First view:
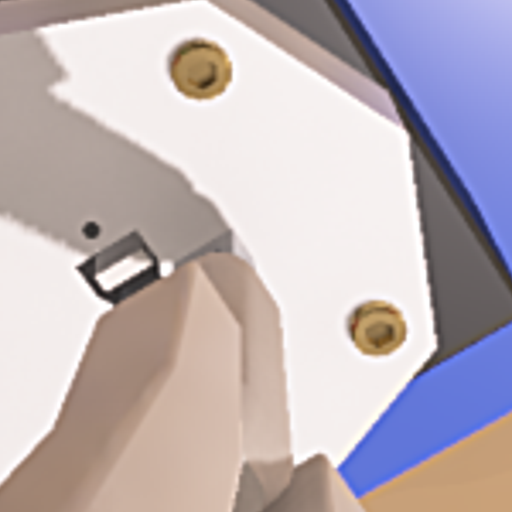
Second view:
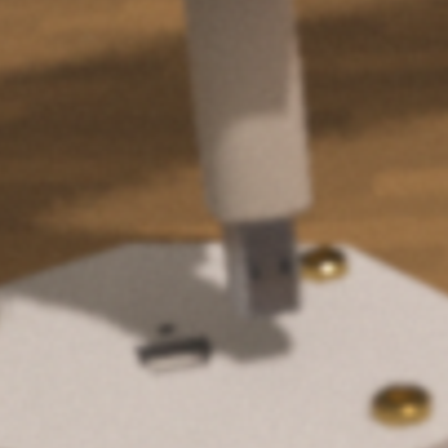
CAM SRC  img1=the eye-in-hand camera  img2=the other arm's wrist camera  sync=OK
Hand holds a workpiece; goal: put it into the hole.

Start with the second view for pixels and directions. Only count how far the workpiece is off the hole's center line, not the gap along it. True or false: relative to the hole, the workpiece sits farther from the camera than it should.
False
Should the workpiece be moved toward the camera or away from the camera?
away from the camera
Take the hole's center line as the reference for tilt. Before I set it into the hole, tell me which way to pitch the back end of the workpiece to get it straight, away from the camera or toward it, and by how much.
Toward the camera by 8°
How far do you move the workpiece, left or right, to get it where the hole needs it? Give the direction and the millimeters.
11 mm left
